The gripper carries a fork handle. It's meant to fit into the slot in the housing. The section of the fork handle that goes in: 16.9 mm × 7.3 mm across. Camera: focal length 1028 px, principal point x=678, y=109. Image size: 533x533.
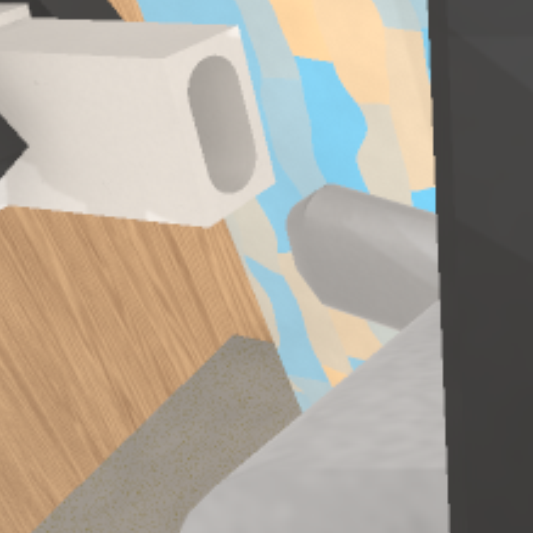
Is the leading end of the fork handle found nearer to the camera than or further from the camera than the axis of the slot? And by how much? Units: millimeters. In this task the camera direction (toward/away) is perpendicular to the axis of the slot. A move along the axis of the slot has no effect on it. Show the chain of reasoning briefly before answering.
Leading end at x=303, y=237, slot at x=223, y=125
Gap along the axis ≈ 17.2 mm
Pushed straight in, it lands at x=186, y=224
Its miss has a component of 22.7 px nearer to the camera
Scale that way ≈ 5.93 px/mm
Offset = 22.7 / 5.93 = 3.8 mm
Answer: nearer, 3.8 mm
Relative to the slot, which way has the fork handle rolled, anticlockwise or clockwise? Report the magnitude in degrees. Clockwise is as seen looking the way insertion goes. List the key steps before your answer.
Across its leading end, its midline runs from x=291, y=249 to x=315, y=226
Matched to the slot, that would run from x=290, y=246 to x=315, y=228
So it's rolled about 9° anticlockwise
Answer: anticlockwise, 9°
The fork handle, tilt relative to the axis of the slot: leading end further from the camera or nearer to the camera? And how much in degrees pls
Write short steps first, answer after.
If it were straight, the fork handle would be seen about 52° from end-on
It's seen about 55° from end-on
Its rear end leans 55 - 52 = 3° further from the camera, so its leading end points nearer to the camera
Answer: nearer, 3°
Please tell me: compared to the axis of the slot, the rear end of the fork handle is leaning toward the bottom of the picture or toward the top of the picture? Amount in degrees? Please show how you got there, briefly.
Leading end at x=303, y=237
10 mm back along its center line: x=375, y=260
If it were straight, that would be at x=376, y=245
The difference has a component of 14.6 px toward the bottom of the picture
At about 8.84 px/mm, that's 14.6 / 8.84 = 1.7 mm
Its rear end leans asin(1.7 / 10) = 10° that way, so its leading end points toward the top of the picture
Answer: down, 10°
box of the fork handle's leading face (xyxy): [285, 200, 320, 273]
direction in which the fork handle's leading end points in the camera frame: [-0.93, -0.22, 0.30]
